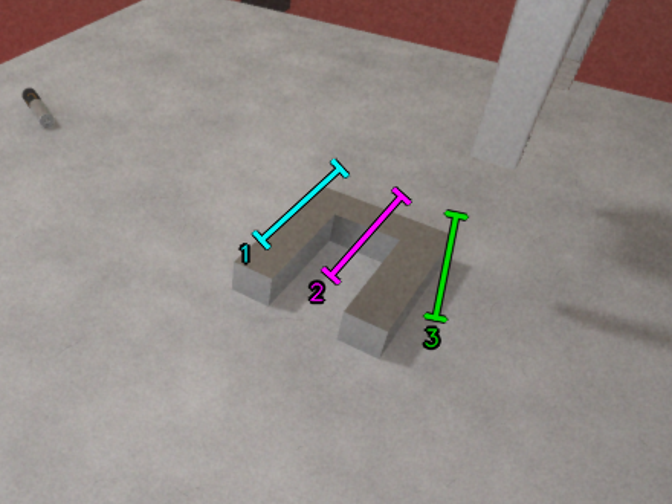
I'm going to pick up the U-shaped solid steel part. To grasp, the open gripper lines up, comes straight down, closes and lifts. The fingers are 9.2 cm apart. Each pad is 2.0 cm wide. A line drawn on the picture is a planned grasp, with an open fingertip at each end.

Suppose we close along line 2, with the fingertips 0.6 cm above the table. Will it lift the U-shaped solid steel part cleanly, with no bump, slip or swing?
Yes
